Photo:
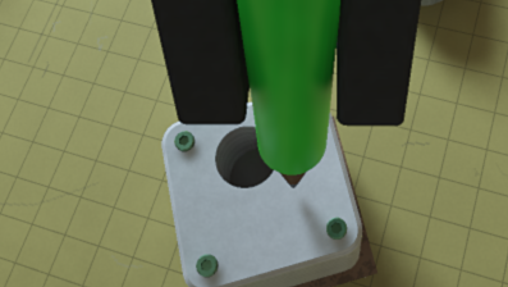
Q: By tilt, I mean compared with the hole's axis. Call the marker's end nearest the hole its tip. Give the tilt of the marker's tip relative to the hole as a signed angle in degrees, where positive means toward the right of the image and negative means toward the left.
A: -4°

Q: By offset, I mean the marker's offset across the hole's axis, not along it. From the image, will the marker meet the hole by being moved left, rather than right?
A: Yes

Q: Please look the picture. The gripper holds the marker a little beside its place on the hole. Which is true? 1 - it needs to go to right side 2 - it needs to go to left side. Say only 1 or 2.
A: 2

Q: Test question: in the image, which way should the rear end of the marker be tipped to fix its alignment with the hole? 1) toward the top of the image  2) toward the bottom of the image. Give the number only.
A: 2

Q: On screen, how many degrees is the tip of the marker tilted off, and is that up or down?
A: 6°, down

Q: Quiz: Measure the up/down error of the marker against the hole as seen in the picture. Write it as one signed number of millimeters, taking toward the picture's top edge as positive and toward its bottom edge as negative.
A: -6.8 mm

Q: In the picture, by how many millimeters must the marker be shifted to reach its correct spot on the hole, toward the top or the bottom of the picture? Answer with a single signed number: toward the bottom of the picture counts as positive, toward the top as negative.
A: -6.8 mm

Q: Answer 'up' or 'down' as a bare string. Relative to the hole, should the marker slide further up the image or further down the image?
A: up
